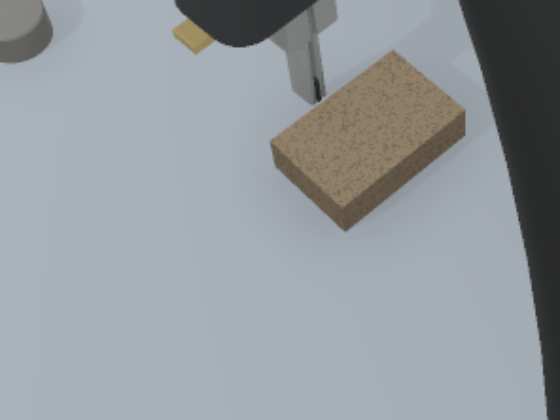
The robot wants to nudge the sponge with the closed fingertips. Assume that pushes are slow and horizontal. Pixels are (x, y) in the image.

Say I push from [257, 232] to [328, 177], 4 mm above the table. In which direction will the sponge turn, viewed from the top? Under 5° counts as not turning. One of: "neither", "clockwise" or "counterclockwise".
neither
